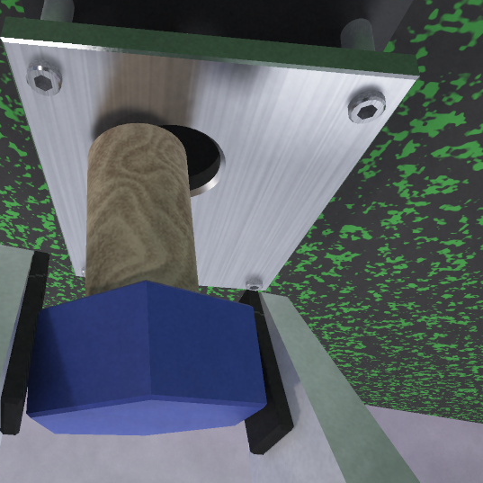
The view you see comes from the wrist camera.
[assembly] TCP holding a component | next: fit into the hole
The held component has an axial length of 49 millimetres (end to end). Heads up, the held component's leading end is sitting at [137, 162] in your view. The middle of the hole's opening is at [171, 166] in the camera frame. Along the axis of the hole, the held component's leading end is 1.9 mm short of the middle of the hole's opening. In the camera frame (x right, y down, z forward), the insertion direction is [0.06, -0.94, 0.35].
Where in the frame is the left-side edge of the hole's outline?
[122, 161]

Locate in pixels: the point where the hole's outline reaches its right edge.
[219, 170]

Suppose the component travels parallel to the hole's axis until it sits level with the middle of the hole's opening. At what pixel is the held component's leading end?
[138, 154]

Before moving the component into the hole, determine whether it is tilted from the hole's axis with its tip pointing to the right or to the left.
Left

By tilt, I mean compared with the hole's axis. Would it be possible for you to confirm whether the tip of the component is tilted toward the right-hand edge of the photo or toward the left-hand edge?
It is tilted toward the left-hand edge.

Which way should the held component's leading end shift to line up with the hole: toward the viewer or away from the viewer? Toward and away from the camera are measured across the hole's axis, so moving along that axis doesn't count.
Away

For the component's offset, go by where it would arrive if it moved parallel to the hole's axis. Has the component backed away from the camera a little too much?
No

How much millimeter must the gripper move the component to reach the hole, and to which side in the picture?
7 mm to the right

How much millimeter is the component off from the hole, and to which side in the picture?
7 mm to the left

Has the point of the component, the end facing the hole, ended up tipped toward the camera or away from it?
Away from it

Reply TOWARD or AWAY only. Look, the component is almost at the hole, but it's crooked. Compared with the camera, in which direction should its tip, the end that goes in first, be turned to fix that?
TOWARD
